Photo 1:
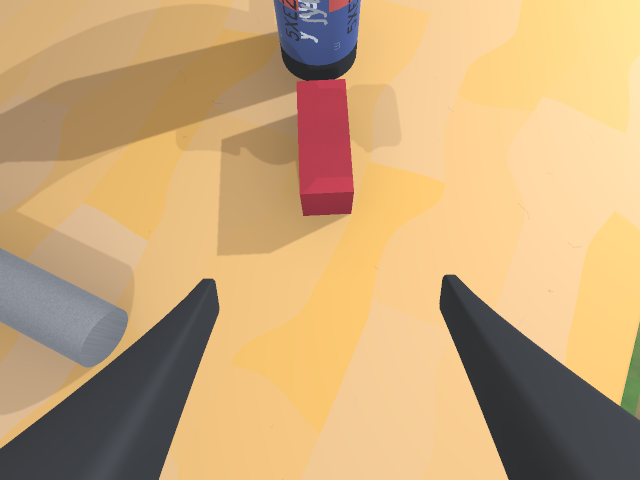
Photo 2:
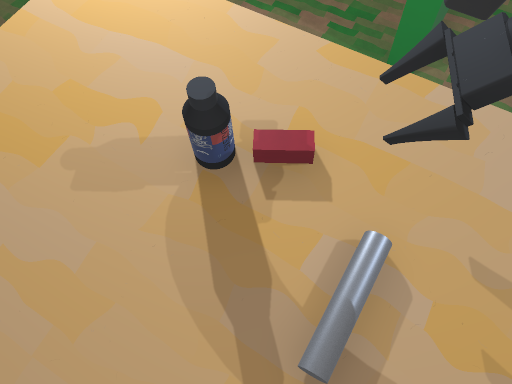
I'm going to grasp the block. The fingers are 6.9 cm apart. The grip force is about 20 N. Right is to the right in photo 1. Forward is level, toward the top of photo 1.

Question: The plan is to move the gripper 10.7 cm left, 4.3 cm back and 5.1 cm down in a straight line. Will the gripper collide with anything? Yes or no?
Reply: No
